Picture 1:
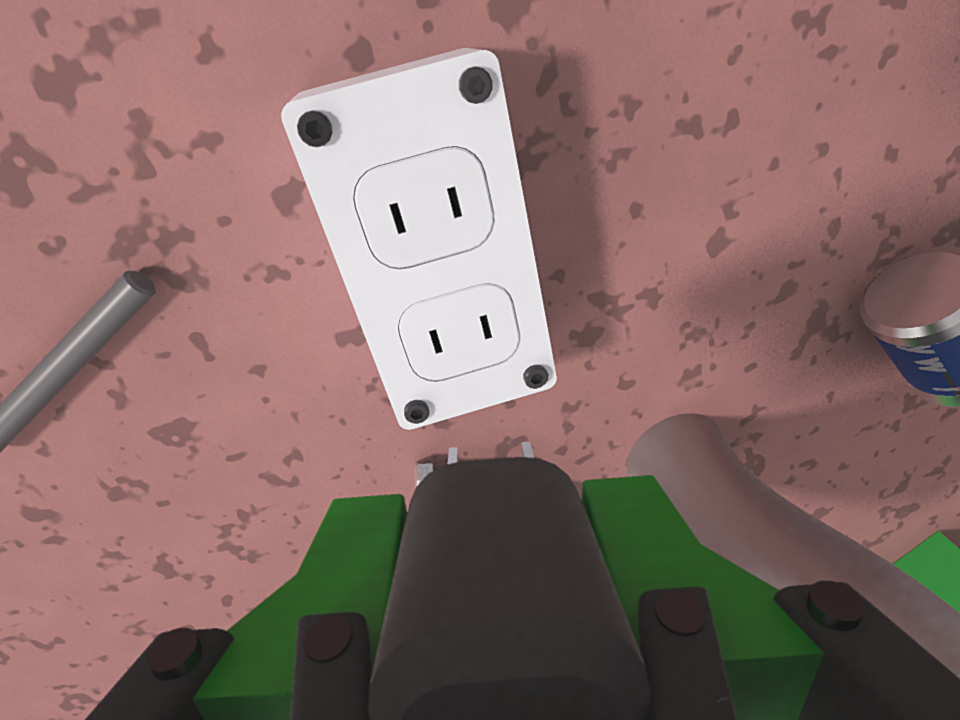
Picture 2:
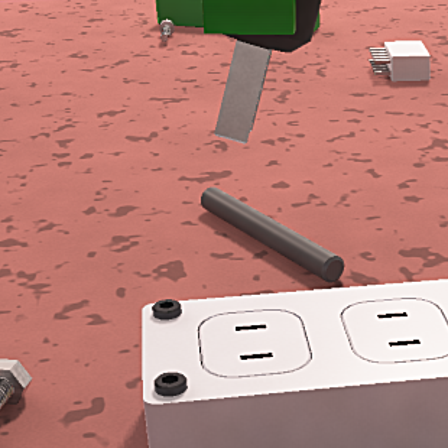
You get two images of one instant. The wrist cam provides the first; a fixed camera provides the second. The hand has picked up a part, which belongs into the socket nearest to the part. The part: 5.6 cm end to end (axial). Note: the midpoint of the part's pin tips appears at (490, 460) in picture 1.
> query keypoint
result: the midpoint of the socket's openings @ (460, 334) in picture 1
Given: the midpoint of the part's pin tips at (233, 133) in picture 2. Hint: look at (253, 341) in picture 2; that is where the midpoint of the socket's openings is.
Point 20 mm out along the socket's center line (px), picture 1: (474, 376)
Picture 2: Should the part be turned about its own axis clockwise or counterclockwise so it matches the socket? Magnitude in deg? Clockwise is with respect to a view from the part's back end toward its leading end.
10° counterclockwise
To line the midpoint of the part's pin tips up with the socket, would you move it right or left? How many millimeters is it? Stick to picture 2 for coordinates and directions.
2 mm right
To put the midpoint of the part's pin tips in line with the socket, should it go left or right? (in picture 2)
Right
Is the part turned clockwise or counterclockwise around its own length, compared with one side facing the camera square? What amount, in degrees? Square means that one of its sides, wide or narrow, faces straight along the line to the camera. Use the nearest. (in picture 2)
2° clockwise
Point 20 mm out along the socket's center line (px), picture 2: (248, 255)
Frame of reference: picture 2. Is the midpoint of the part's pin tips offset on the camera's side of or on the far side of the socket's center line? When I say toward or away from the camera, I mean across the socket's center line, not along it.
Far side
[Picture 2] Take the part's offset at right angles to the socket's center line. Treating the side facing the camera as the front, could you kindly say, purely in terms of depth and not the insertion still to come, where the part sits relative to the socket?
Behind it
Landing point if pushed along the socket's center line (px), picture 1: (454, 341)
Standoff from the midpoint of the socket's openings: 45 mm
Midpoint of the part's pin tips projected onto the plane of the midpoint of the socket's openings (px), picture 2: (246, 337)
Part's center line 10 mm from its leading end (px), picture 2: (245, 82)
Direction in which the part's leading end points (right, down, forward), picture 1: [-0.01, -0.25, 0.97]
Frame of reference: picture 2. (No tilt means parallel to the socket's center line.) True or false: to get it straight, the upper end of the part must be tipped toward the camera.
True
